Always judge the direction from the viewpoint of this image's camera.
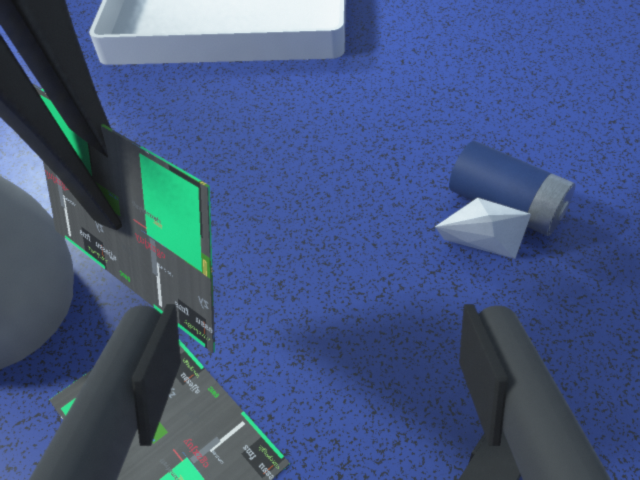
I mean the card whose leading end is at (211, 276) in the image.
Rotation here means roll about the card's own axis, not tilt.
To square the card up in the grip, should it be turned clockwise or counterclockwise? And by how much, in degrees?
counterclockwise, 17°

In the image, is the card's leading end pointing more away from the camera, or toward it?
toward
